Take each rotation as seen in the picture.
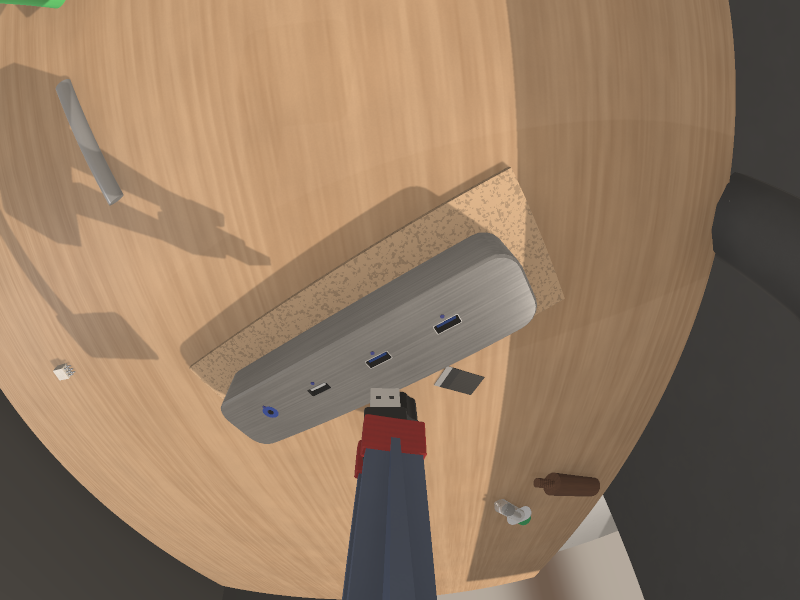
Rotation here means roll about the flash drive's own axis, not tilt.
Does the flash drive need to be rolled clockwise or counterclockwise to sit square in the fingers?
Clockwise
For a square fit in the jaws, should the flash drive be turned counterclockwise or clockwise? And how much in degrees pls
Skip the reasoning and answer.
Clockwise, 10 degrees
